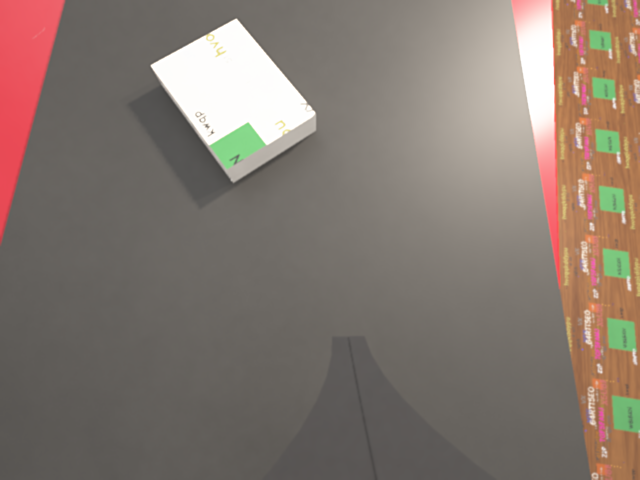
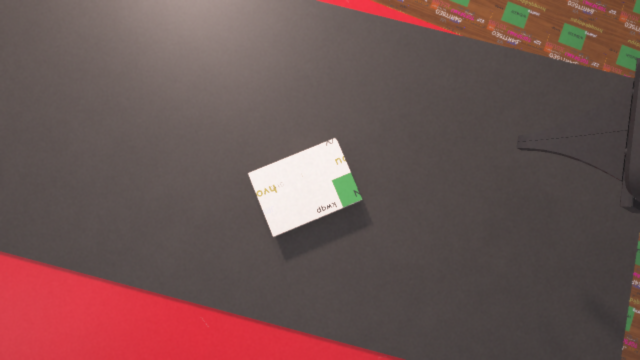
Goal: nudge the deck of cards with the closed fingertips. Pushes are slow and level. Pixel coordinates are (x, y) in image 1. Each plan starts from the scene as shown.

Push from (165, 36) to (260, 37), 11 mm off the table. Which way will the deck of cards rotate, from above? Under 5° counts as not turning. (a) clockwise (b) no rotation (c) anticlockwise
a

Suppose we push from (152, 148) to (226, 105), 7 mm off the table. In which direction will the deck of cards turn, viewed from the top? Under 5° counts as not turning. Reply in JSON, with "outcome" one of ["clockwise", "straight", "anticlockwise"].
{"outcome": "straight"}

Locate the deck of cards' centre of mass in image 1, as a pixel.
(234, 98)
